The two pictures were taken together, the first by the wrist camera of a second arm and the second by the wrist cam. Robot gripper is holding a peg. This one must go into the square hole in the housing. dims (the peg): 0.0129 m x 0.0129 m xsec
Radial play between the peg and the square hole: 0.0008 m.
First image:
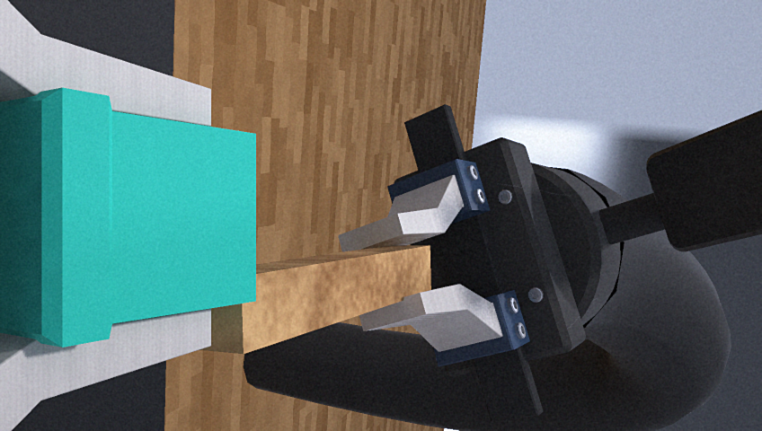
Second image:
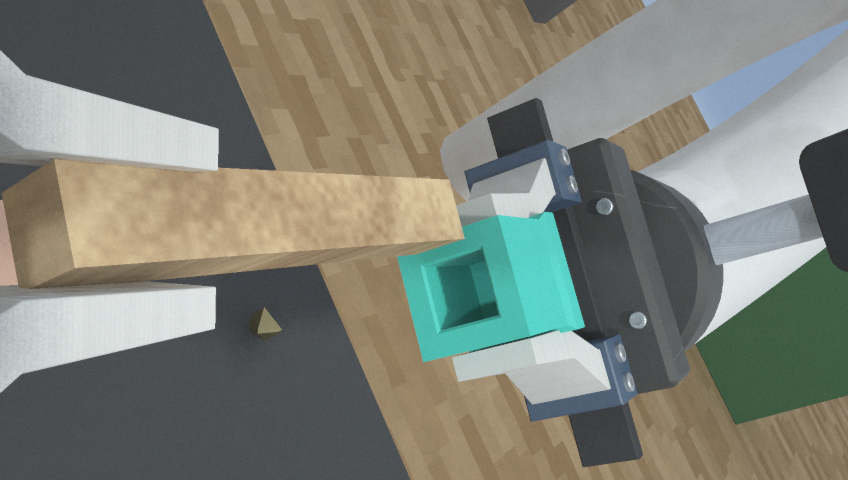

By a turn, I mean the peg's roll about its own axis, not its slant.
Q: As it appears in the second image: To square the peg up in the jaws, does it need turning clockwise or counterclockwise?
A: clockwise

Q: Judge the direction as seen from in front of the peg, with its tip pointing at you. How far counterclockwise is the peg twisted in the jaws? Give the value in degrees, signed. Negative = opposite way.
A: -17
